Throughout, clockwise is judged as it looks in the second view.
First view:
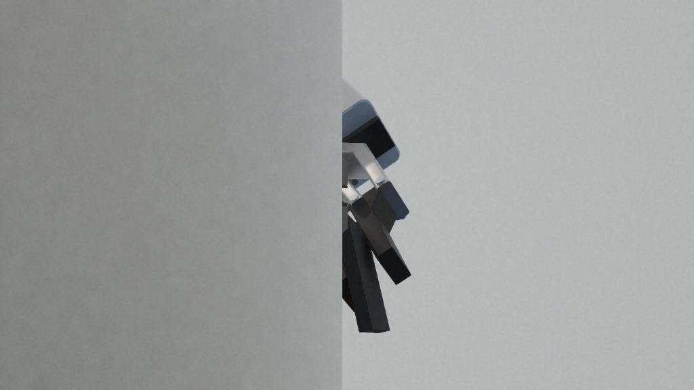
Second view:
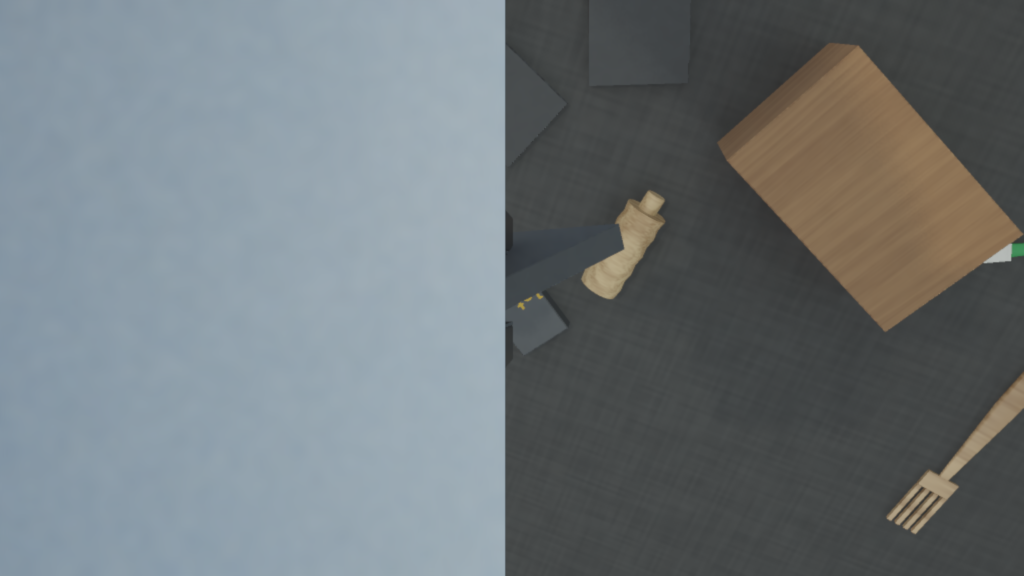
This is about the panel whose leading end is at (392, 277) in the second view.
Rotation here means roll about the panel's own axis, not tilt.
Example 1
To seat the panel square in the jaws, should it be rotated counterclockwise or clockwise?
Clockwise
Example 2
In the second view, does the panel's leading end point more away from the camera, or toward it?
Away
